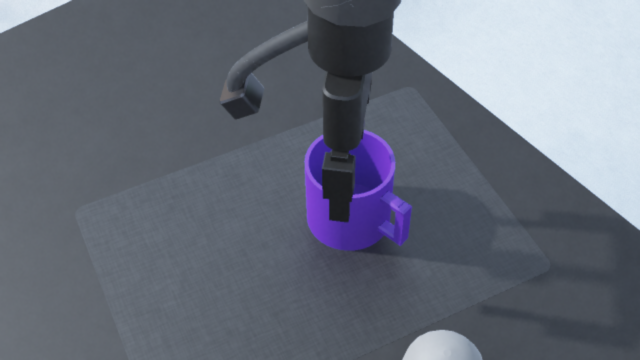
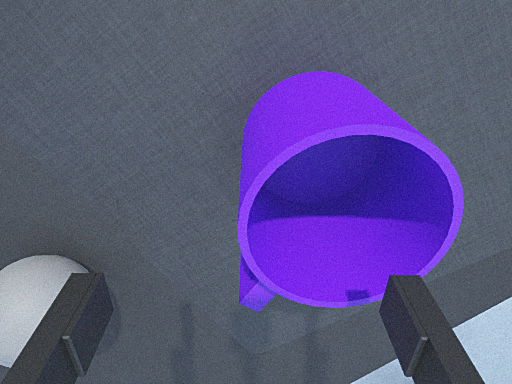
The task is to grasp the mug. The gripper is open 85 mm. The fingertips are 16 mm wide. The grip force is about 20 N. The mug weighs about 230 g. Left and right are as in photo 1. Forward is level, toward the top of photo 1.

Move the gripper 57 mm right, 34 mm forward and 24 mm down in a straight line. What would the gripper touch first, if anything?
Nothing
